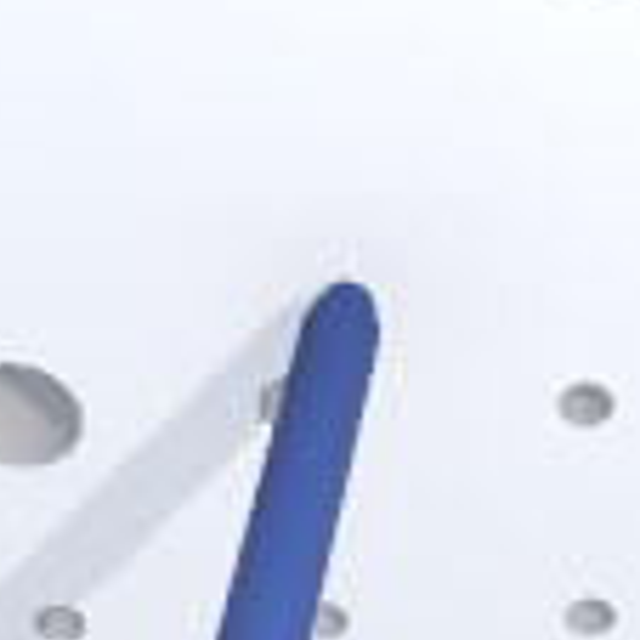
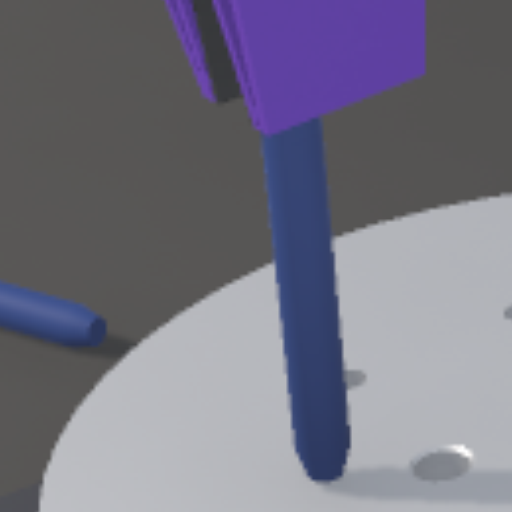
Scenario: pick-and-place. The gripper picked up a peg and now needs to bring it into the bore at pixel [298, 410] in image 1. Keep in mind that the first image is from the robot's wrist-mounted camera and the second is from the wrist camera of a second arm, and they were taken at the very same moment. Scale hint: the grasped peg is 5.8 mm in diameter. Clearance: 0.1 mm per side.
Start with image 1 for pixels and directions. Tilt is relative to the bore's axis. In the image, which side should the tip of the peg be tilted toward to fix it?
Left
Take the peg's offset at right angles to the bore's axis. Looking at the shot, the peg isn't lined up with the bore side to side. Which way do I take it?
Left
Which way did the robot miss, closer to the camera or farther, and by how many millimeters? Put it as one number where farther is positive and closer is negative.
-12 mm
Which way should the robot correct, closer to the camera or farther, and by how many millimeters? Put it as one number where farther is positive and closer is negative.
+12 mm
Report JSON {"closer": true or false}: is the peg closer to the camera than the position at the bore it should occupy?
{"closer": true}
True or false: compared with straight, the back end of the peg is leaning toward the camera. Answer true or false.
false
